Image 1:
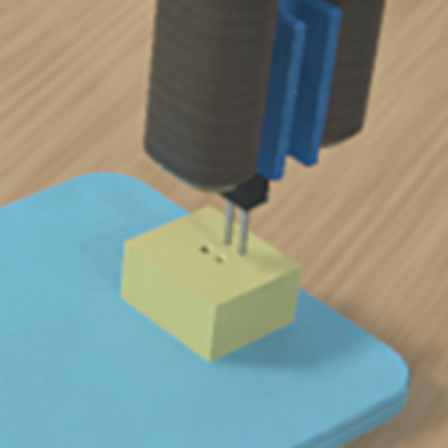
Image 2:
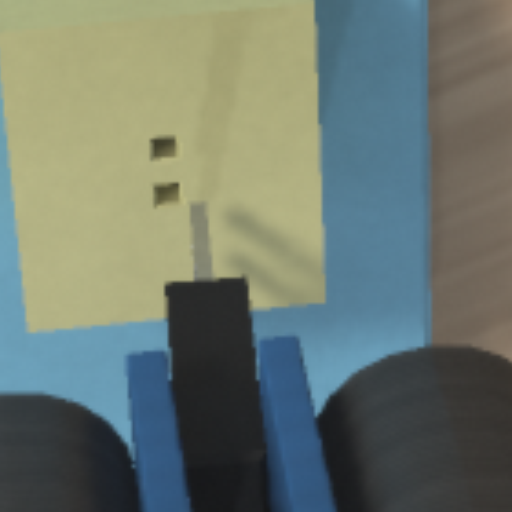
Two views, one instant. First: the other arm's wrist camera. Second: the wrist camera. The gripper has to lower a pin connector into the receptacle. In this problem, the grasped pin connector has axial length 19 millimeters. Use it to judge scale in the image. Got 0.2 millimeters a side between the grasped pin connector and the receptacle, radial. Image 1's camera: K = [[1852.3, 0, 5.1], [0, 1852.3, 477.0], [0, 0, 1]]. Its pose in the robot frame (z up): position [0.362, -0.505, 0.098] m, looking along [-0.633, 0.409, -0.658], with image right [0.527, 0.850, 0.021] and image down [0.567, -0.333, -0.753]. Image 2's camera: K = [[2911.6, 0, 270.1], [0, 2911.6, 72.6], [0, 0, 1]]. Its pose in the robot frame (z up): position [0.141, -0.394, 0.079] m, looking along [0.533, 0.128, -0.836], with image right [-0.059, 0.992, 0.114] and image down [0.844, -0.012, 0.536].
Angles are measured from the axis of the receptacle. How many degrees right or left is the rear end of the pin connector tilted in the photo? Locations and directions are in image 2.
2° left.

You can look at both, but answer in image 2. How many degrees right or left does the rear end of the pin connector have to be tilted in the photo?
2° right.

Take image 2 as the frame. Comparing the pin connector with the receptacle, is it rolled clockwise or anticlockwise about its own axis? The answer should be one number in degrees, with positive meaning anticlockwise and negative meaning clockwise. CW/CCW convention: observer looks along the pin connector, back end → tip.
0

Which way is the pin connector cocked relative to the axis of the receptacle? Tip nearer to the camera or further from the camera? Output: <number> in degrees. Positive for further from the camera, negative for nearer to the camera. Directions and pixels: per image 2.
0

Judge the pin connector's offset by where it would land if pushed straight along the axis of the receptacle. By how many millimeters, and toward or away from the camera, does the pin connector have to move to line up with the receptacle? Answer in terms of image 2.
2 mm toward the camera.

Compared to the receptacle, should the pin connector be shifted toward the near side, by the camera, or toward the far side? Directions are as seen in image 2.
Toward the near side, 2 mm.
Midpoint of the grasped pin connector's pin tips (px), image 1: (234, 249)
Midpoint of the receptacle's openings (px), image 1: (212, 253)
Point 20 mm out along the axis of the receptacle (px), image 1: (229, 109)
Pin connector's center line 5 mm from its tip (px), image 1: (237, 214)
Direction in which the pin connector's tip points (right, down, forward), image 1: [0.01, 0.74, 0.68]
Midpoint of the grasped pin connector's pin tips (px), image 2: (199, 231)
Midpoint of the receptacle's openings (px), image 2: (166, 172)
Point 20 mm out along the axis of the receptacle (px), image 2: (209, 456)
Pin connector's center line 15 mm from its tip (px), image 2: (219, 445)
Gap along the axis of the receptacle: 2 mm
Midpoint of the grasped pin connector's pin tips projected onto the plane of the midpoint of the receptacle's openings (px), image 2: (196, 212)
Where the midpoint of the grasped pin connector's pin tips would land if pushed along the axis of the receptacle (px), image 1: (233, 259)

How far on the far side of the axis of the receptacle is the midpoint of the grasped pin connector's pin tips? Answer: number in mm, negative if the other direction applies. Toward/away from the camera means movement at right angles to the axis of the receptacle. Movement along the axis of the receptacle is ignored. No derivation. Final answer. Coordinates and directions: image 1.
-1

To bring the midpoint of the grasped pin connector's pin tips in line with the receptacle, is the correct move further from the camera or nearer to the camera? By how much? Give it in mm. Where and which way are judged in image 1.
Further, 1 mm
